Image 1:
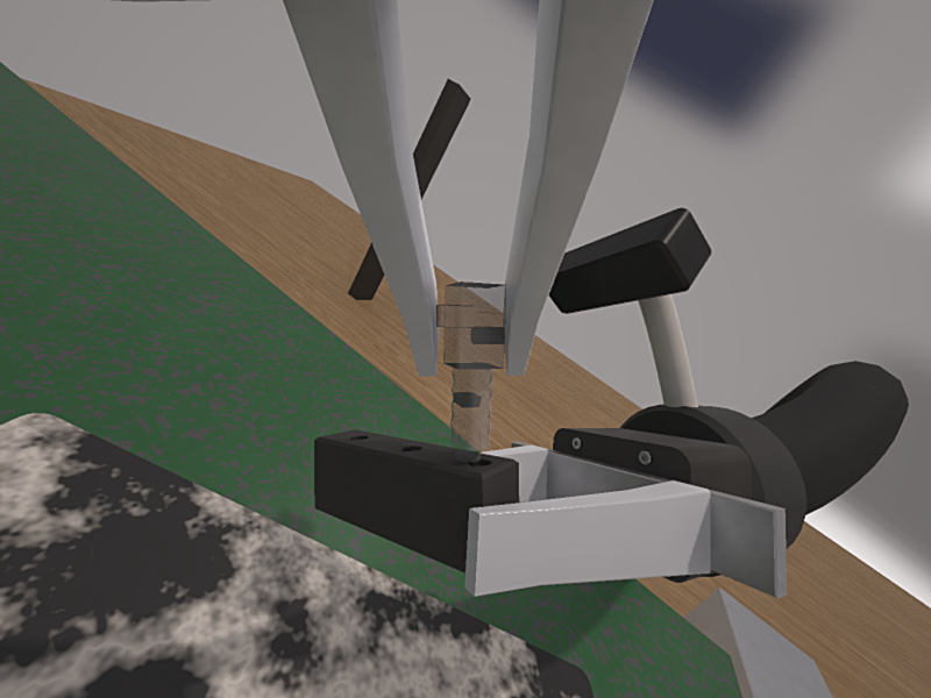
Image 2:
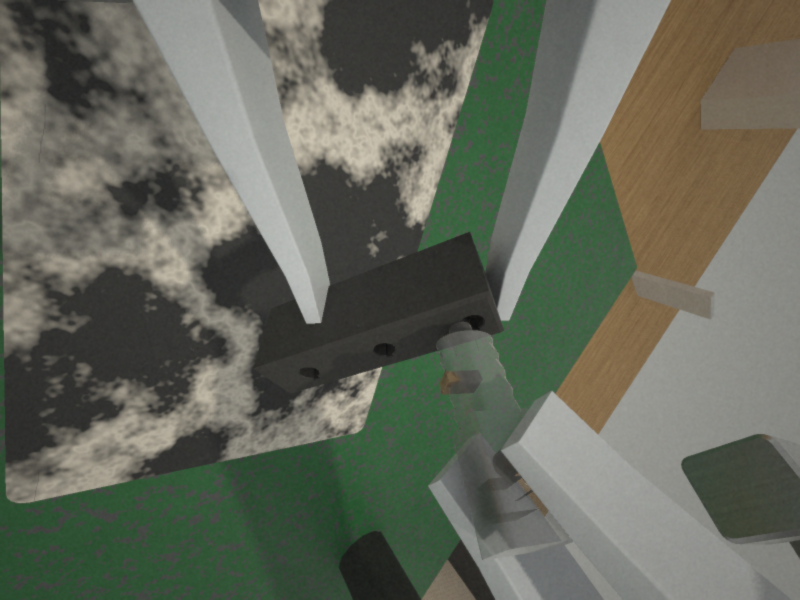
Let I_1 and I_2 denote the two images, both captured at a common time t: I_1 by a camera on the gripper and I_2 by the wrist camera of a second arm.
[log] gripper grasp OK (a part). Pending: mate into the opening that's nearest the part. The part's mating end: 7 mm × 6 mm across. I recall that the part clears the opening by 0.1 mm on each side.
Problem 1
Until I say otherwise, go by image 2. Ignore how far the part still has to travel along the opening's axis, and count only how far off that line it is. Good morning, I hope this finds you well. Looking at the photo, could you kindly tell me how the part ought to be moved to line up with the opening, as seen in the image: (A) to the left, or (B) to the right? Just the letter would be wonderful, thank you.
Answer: B
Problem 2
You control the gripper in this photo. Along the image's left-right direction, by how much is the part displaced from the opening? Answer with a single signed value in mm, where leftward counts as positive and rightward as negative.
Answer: +3.6 mm
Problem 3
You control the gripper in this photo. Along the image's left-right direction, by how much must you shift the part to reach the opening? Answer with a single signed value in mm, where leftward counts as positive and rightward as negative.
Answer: -3.6 mm
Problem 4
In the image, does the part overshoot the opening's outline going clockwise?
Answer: Yes.
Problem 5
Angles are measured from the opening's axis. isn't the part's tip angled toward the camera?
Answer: yes
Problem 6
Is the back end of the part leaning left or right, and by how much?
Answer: Right, 5°
